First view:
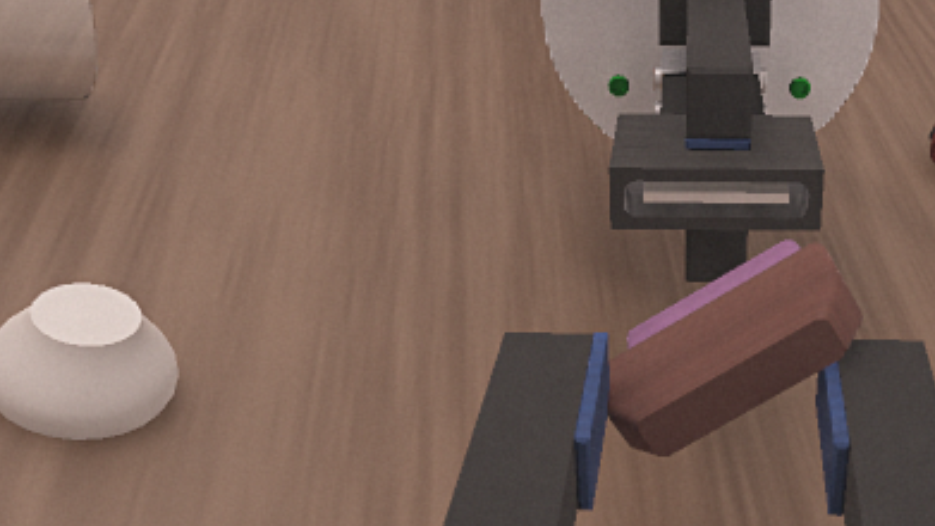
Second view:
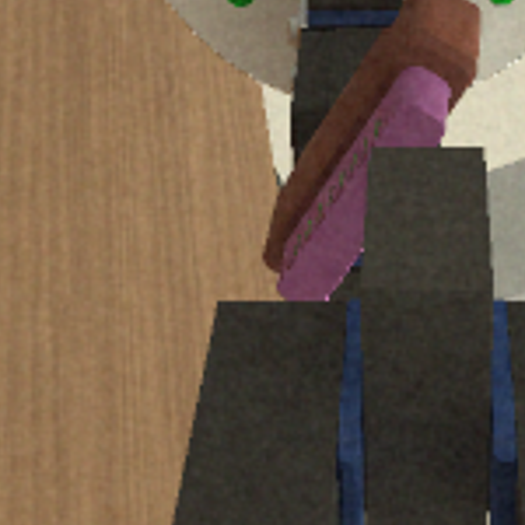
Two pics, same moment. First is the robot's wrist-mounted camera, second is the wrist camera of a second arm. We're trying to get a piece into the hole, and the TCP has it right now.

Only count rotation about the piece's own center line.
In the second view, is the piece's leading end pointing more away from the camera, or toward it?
toward
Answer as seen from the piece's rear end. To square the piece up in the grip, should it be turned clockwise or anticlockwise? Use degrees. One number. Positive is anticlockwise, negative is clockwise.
-31
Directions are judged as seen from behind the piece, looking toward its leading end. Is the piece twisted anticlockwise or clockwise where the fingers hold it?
anticlockwise
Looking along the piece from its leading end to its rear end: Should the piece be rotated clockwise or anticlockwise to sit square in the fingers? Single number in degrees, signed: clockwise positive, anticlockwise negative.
-31
